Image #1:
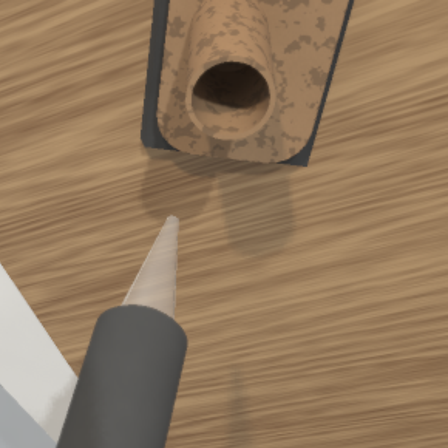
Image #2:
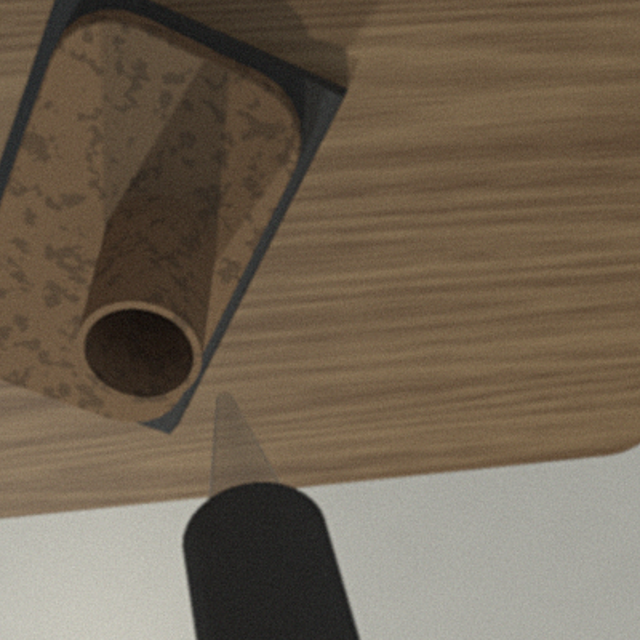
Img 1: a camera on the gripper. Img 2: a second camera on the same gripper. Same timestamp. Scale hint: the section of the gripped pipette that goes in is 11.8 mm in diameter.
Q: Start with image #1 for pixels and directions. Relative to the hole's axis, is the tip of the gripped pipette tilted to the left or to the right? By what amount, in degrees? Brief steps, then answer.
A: Tip at (172, 219)
50 mm back along its center line: (118, 420)
If it were straight, that would be at (161, 401)
The difference has a component of 44.8 px to the left
At about 5.97 px/mm, that's 44.8 / 5.97 = 7.5 mm
Its back end leans asin(7.5 / 50) = 9° that way, so its tip points to the right
Final answer: Right, 9°
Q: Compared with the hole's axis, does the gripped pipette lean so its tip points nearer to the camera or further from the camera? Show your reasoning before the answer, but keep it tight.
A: If it were straight, the gripped pipette would be seen about 36° from end-on
It's seen about 44° from end-on
Its back end leans 44 - 36 = 8° further from the camera, so its tip points nearer to the camera
Final answer: Nearer
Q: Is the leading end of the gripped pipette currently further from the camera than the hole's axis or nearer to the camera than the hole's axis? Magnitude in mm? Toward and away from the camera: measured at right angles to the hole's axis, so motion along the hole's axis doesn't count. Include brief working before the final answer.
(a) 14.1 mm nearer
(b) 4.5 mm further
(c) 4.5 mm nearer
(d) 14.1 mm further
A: Image #1: tip at (172, 219), hole at (230, 99)
Image #2: tip at (224, 399), hole at (139, 354)
Let g be the gap along the axis, d the offset away from image #1's camera, and s the offset to the right in image #1
s ≈ -11.6 mm
In image #1 it looks 22.9 mm out along the axis: 0.46 g + 0.88 d + 0.06 s = 22.9
In image #2 it looks 3.6 mm out along the axis: 0.59 g - 0.81 d - 0.05 s = 3.6
Solving: g = 24.4 mm, d = 14.1 mm
Final answer: d
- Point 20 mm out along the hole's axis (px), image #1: (231, 149)
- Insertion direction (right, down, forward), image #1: [0.05, -0.73, 0.68]
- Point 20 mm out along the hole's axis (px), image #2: (123, 433)
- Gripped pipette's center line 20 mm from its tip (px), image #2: (243, 484)
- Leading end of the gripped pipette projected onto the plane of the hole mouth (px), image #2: (234, 303)
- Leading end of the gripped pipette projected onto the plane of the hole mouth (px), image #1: (176, 156)
